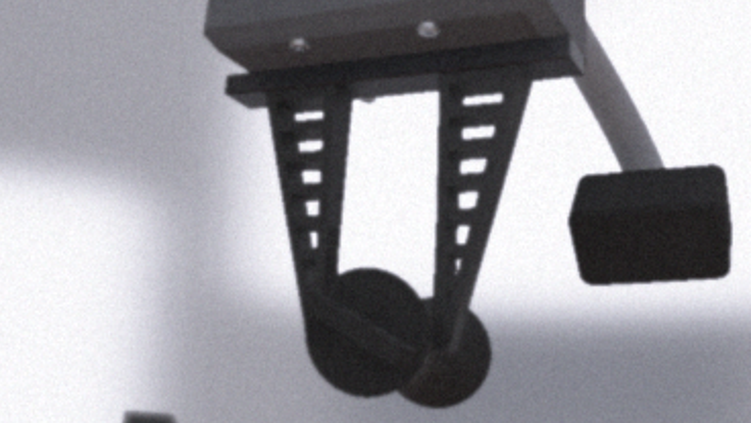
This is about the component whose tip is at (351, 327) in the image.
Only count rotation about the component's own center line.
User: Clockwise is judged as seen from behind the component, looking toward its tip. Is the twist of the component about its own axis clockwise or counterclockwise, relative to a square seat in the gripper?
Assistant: Counterclockwise
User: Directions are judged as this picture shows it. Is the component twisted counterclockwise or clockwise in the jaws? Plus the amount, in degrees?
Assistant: 28° clockwise
